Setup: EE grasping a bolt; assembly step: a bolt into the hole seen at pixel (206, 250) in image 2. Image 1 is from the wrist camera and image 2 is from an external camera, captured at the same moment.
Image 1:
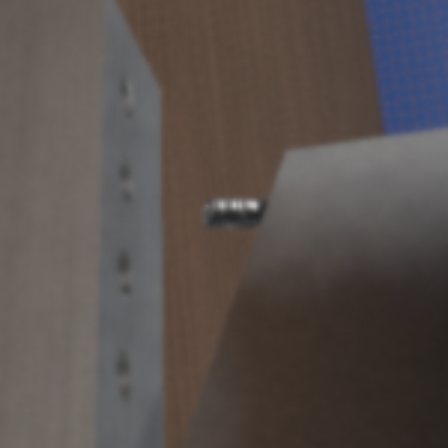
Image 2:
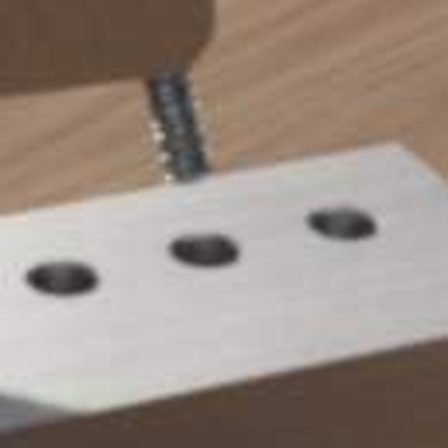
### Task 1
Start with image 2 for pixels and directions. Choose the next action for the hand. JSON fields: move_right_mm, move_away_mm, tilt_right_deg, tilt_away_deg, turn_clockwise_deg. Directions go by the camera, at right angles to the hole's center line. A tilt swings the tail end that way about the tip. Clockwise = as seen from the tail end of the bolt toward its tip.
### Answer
{"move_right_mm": 1.2, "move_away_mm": 4.9, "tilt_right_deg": 15, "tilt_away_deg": 0, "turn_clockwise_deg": 0}

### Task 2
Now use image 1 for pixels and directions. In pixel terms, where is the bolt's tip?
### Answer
(207, 213)

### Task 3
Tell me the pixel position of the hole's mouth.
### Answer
(126, 180)

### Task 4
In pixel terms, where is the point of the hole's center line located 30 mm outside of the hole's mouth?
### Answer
(411, 132)

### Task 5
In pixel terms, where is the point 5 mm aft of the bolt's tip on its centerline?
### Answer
(252, 213)

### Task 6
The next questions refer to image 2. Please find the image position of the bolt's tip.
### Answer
(190, 175)

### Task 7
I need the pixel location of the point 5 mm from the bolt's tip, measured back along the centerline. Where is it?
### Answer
(172, 102)

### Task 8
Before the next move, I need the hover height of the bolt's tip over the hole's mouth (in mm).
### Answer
8 mm

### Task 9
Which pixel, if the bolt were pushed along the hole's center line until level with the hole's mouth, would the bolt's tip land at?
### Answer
(185, 286)

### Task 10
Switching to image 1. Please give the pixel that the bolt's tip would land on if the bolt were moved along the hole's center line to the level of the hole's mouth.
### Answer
(135, 225)
